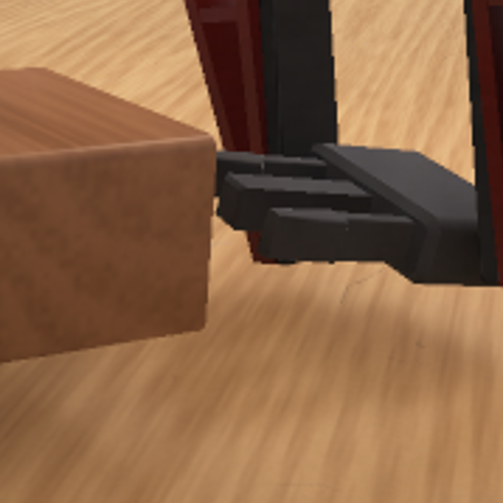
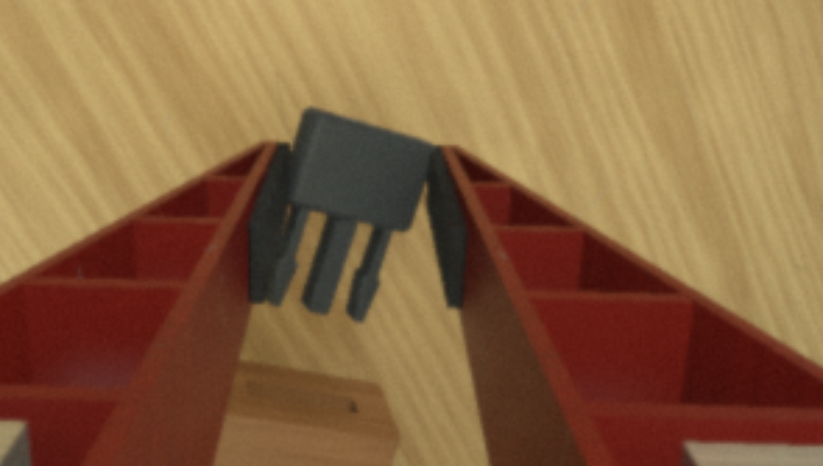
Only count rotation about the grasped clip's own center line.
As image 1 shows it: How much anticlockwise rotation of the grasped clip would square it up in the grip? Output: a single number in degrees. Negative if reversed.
22
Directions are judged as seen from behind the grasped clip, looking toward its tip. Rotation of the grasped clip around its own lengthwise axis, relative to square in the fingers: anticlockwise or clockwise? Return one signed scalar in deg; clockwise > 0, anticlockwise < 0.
-22
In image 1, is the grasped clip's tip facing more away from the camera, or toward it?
toward
